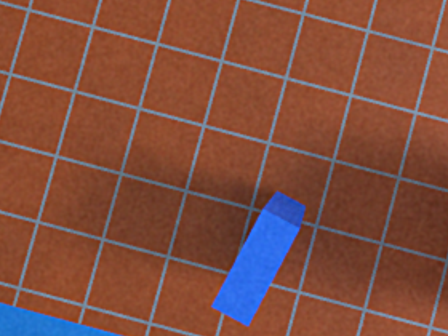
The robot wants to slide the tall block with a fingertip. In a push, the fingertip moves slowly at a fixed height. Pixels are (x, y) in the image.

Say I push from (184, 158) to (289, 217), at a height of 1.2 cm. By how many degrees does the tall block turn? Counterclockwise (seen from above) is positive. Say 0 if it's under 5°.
-39
